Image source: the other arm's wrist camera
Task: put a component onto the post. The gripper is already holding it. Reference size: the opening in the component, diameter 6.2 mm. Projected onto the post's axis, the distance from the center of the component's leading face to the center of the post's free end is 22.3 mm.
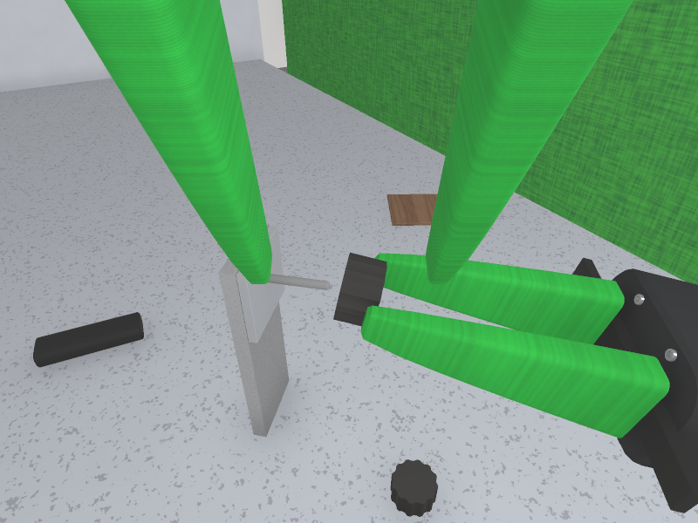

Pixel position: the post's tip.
(329, 285)
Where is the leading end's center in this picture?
(341, 285)
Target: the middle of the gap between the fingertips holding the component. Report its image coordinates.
(368, 292)
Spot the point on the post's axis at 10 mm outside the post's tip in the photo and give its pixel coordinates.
(345, 287)
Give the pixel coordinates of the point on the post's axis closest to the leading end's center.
(364, 290)
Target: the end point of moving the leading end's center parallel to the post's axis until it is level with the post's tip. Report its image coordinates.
(294, 279)
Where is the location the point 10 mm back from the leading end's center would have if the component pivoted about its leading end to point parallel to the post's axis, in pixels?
(363, 288)
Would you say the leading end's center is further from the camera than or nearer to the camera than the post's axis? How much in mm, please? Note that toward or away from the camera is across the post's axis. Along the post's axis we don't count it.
Can't tell exactly from this view: somewhere between 87.0 mm nearer and 74.0 mm nearer. A closer look or another angle would help.
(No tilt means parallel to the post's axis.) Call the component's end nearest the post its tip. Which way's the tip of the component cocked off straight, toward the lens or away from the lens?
Toward
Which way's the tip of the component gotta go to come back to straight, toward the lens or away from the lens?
Away
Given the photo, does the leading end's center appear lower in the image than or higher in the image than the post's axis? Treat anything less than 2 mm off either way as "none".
none
